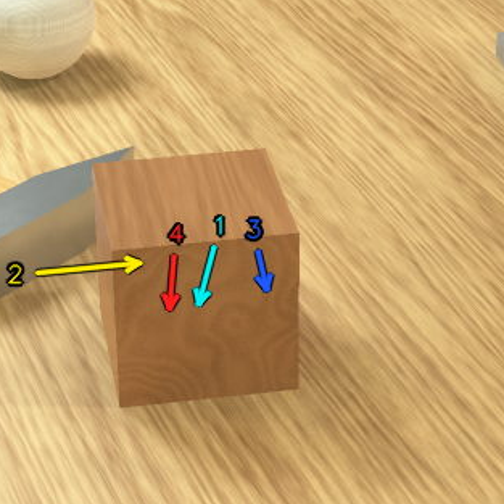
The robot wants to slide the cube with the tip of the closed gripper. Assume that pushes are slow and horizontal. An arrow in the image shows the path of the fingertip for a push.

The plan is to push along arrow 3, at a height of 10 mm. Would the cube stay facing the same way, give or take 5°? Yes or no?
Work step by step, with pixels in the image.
The push goes from (258, 251) to (266, 289).
In the image, it goes mostly down.
The center of mass is at (194, 275). Projected to the push's height, it's at (195, 327).
The push's line passes right of the center of mass.
Pushing down, right of the center of mass, turns it clockwise.
Answer: No
